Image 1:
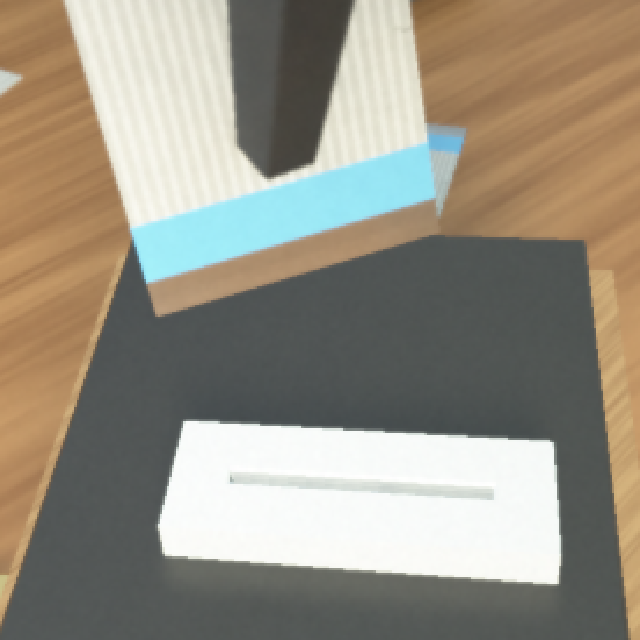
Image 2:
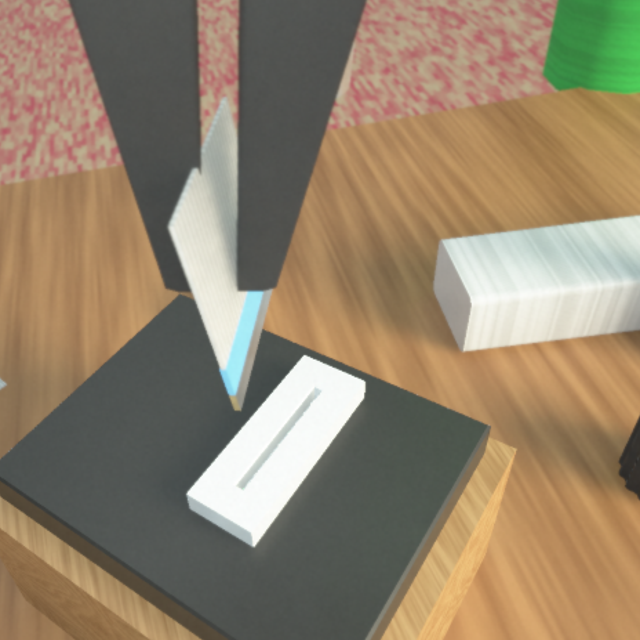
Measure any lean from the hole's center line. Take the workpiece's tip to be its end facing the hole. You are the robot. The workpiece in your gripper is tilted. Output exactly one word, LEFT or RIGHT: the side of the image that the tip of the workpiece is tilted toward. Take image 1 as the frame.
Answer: RIGHT

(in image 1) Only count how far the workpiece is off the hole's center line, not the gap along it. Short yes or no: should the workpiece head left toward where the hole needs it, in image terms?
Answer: No

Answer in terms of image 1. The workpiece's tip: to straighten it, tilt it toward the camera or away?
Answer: Away, by 5.3°.

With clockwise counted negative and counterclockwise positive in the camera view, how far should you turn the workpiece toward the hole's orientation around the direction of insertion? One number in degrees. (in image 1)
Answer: -22.2°

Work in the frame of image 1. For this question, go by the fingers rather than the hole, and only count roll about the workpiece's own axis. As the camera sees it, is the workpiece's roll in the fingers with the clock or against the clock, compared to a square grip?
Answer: with the clock

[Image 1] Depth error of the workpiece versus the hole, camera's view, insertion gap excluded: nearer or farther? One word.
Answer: farther

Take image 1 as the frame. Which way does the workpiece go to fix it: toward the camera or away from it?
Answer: Toward the camera, 0.8 mm.
